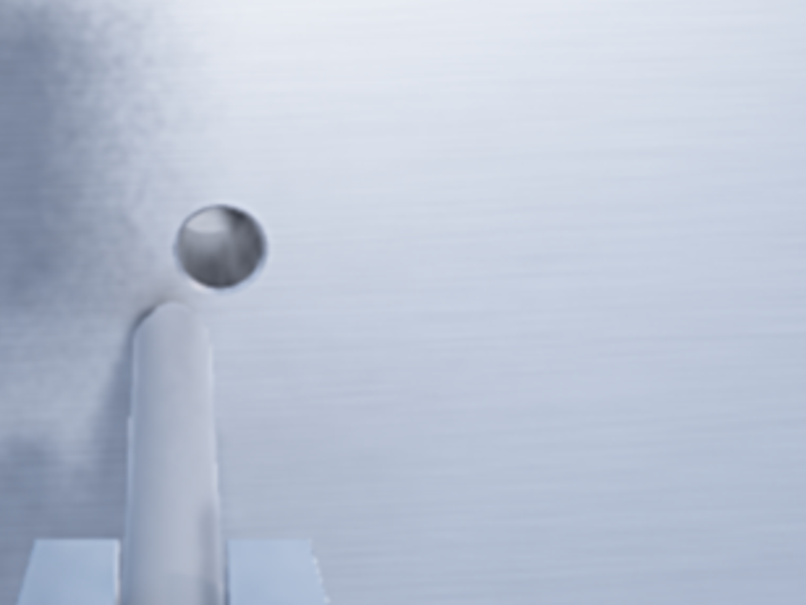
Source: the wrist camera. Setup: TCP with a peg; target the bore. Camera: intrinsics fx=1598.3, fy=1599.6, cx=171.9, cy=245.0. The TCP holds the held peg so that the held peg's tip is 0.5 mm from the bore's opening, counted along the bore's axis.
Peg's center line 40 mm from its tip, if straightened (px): [192, 492]
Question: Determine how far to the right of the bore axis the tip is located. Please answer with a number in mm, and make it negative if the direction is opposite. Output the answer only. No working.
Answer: -6
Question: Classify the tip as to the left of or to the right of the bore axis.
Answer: Left
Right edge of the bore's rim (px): [262, 243]
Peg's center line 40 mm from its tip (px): [172, 548]
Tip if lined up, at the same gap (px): [220, 251]
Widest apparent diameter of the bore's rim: 86 px
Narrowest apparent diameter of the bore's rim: 81 px
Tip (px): [172, 321]
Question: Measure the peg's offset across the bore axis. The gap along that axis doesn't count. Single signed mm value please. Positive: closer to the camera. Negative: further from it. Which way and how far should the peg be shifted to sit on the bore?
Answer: 7
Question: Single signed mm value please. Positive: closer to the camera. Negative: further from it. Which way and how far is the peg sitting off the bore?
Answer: -7
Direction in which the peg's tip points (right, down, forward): [0.00, -0.44, 0.90]
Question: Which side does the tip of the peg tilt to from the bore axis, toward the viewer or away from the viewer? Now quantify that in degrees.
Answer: Toward, 7°
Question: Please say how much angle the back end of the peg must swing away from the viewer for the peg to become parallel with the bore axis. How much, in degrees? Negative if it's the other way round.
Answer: -7
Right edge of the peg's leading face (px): [193, 318]
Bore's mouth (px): [220, 250]
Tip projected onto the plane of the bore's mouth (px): [172, 319]
